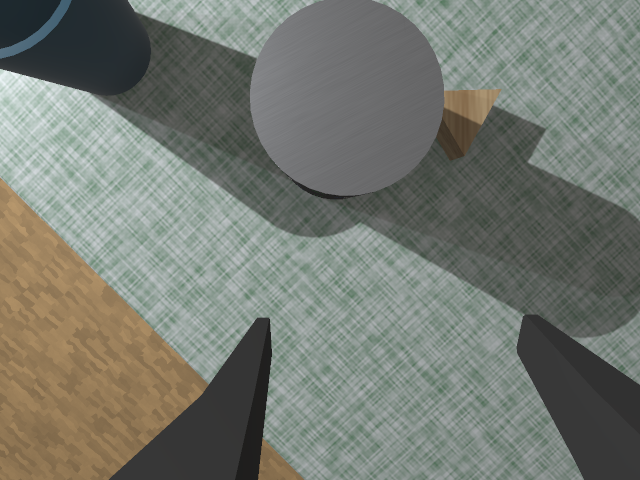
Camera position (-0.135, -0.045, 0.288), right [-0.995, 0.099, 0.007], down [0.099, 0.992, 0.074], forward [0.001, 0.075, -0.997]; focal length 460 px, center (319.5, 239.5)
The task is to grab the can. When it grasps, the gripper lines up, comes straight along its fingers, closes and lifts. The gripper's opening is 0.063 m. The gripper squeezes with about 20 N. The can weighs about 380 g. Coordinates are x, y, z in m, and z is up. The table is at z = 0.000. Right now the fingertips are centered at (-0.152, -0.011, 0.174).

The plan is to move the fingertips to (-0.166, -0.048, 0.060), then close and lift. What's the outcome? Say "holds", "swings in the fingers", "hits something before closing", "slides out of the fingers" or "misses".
hits something before closing

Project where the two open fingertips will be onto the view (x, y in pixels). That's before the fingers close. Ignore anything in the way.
(315, 193) and (442, 192)

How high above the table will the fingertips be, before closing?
0.060 m
